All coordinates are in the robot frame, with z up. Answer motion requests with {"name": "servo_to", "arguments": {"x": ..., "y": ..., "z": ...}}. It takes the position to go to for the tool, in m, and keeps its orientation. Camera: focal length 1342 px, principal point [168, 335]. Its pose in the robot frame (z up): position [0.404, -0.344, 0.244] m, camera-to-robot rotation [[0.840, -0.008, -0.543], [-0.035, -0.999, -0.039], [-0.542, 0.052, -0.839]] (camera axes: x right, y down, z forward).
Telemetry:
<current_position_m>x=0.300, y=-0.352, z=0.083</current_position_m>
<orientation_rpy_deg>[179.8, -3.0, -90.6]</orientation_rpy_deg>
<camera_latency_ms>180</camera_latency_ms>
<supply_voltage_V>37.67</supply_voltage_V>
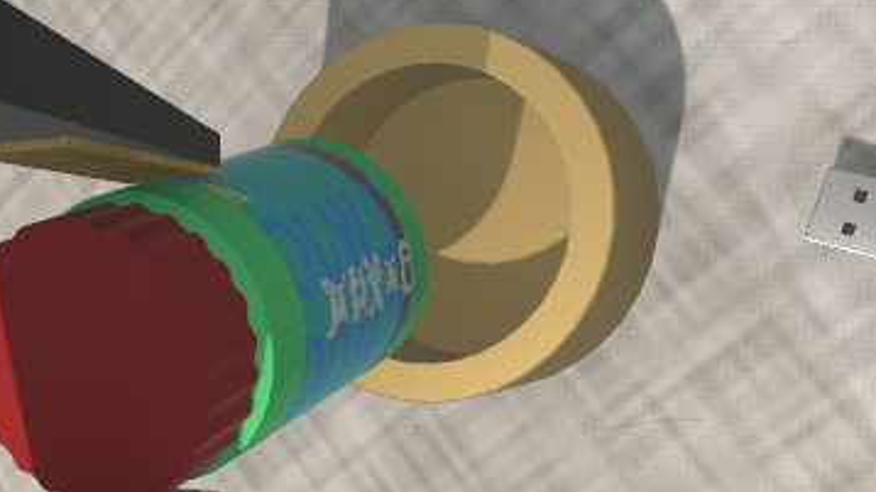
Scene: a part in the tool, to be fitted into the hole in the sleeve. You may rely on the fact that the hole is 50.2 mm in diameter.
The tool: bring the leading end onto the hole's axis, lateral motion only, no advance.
{"name": "servo_to", "arguments": {"x": 0.316, "y": -0.345, "z": 0.083}}

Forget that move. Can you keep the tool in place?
{"name": "servo_to", "arguments": {"x": 0.300, "y": -0.352, "z": 0.083}}
